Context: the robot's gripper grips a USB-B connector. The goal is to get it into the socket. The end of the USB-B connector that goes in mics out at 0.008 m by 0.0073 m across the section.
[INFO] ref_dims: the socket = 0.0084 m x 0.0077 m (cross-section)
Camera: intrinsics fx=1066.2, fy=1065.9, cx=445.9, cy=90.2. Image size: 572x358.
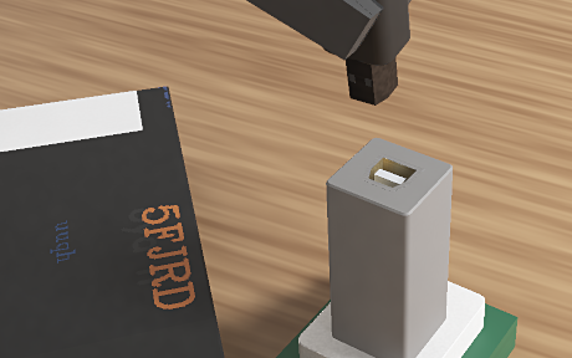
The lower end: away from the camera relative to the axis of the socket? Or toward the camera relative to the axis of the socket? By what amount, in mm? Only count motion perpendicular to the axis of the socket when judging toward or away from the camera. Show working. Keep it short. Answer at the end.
Lower end at (371, 91), socket at (390, 173)
Gap along the axis ≈ 21.2 mm
Pushed straight in, it lands at (372, 177)
Its miss has a component of 3.5 px toward the camera
Scale that way ≈ 2.98 px/mm
Offset = 3.5 / 2.98 = 1.2 mm
Answer: toward, 1.2 mm

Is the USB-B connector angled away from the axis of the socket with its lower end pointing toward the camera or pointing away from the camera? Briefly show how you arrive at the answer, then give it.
If it were straight, the USB-B connector would be seen about 56° from end-on
It's seen about 50° from end-on
Its back end leans 56 - 50 = 6° toward the camera, so its lower end points away from the camera
Answer: away

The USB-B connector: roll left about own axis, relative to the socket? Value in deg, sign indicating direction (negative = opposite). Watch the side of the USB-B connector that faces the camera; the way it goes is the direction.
-4

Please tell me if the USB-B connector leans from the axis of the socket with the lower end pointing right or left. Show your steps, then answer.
Lower end at (371, 91)
10 mm back along its center line: (367, 51)
If it were straight, that would be at (371, 48)
The difference has a component of 3.8 px left
At about 5.27 px/mm, that's 3.8 / 5.27 = 0.7 mm
Its back end leans asin(0.7 / 10) = 4° that way, so its lower end points right
Answer: right

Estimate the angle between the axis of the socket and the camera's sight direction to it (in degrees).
52°

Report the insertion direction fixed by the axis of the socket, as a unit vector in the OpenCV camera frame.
[-0.03, 0.83, 0.55]
